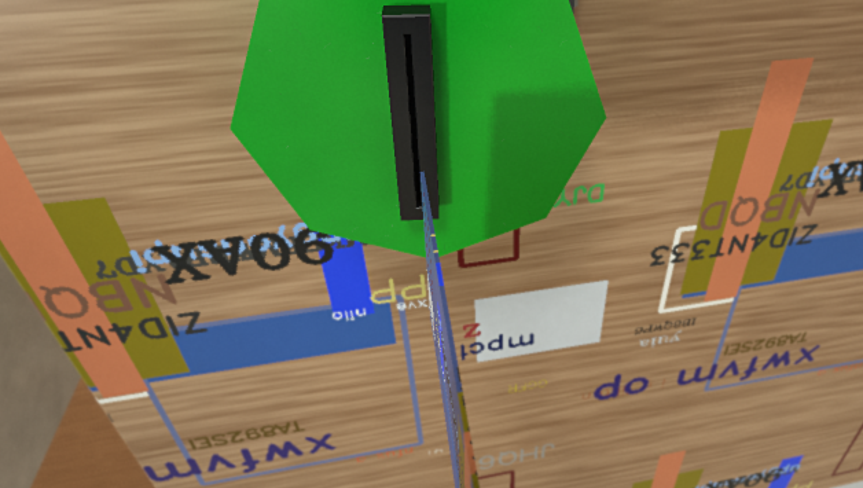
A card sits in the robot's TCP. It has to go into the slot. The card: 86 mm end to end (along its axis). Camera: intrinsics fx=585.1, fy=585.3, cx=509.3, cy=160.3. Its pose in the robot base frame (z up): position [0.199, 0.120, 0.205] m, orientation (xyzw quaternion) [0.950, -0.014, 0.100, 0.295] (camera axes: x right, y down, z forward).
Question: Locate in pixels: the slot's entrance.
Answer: (413,129)

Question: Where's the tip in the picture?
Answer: (427,251)

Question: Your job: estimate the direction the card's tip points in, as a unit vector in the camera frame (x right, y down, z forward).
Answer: [-0.22, -0.61, 0.76]

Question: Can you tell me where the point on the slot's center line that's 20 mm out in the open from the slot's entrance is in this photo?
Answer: (412,172)

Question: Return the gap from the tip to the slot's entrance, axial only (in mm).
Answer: 24

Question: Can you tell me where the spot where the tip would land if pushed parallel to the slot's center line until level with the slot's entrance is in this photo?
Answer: (427,195)

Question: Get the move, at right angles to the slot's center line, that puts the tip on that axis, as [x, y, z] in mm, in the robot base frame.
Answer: [-2.6, 22.9, -0.2]

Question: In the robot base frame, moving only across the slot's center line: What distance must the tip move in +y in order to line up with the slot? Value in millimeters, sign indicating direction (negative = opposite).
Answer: 23

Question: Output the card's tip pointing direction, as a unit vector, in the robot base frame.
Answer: [-0.03, 0.06, -1.00]

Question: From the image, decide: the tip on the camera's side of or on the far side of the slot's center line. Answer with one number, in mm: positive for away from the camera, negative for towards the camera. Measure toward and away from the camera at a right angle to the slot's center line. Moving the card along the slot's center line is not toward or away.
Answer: 23

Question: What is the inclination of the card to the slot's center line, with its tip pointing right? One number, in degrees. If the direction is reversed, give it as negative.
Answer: -7

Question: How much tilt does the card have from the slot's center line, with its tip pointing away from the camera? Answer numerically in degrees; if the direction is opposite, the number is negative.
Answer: -3

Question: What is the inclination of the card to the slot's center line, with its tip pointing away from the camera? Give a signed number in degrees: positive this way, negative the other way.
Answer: -3

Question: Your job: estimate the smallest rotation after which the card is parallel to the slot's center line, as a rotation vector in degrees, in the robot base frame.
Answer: [-4, -6, 0]

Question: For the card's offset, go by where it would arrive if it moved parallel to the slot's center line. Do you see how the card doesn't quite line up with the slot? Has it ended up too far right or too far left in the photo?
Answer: It's ended up too far right.

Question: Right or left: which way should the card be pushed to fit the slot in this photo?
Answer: It should be pushed to the left.
